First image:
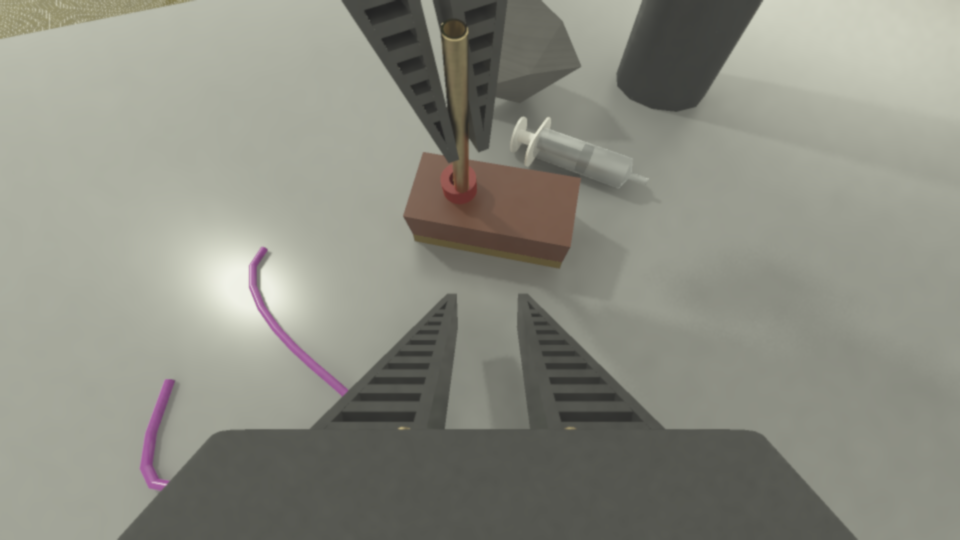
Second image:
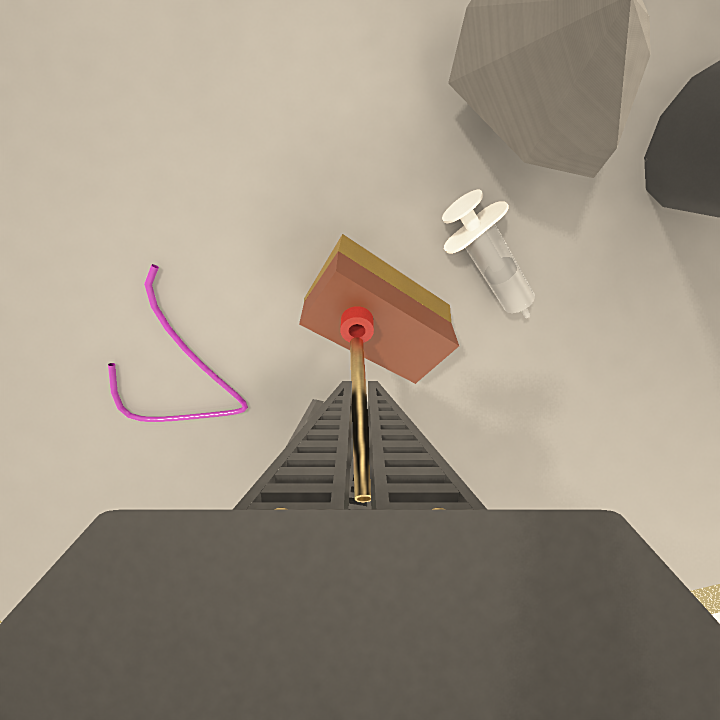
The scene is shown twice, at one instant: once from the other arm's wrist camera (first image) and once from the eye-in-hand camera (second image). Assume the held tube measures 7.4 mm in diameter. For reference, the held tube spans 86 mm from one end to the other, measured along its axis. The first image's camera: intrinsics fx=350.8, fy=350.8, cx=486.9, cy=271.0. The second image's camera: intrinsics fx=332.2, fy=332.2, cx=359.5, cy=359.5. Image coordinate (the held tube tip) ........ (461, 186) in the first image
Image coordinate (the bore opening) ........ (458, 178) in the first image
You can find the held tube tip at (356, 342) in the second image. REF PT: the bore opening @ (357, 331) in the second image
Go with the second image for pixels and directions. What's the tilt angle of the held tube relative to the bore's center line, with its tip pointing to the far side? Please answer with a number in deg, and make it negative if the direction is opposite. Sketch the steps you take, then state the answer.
If it were straight, the held tube would be seen about 40° from end-on
It's seen about 44° from end-on
Its rear end leans 44 - 40 = 4° to the far side, so its tip points to the near side
Final answer: -4
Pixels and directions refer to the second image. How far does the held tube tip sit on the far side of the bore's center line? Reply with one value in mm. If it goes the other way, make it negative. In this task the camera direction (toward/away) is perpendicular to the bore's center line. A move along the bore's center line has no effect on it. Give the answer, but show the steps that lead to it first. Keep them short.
The second image: tip at (356, 342), bore at (357, 331)
The first image: tip at (461, 186), bore at (458, 178)
Let g be the gap along the axis, d the offset away from the second image's camera, and s the offset to the right in the second image
s ≈ -0.2 mm
In the second image it looks 6.2 mm out along the axis: 0.61 g + 0.79 d = 6.2
In the first image it looks -4.0 mm out along the axis: 0.55 g - 0.82 d + 0.16 s = -4.0
Solving: g = 2.1 mm, d = 6.2 mm
Final answer: +6.2
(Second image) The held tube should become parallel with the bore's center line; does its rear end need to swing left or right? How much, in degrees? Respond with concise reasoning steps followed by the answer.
Tip at (356, 342)
50 mm back along its center line: (360, 418)
If it were straight, that would be at (355, 413)
The difference has a component of 4.6 px right
At about 2.21 px/mm, that's 4.6 / 2.21 = 2.1 mm
Its rear end leans asin(2.1 / 50) = 2° that way, so its tip points left
Final answer: Left, 2°
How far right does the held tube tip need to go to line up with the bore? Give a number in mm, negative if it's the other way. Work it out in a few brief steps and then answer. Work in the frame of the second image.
Tip at (356, 342), bore at (357, 331)
Gap along the axis ≈ 2.0 mm
Pushed straight in, it lands at (356, 339)
Its miss has a component of 0.4 px left
Scale that way ≈ 1.8 px/mm
Offset = 0.4 / 1.8 = 0.2 mm
Final answer: +0.2
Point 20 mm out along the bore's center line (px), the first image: (453, 153)
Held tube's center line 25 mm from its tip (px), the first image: (460, 158)
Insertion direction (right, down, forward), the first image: [0.02, 0.31, 0.95]
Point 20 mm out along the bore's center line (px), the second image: (356, 355)
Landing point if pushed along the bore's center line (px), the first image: (462, 188)
